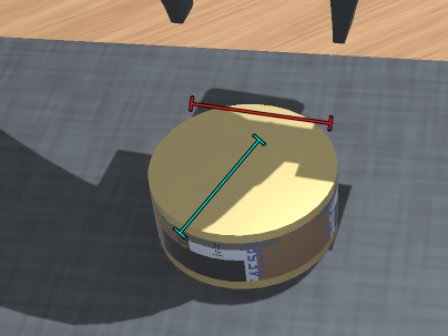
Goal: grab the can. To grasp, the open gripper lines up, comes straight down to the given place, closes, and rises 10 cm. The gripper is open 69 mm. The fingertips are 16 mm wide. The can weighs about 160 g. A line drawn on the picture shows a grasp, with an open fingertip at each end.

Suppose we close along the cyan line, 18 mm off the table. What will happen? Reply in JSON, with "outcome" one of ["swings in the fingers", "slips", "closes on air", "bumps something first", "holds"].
{"outcome": "bumps something first"}
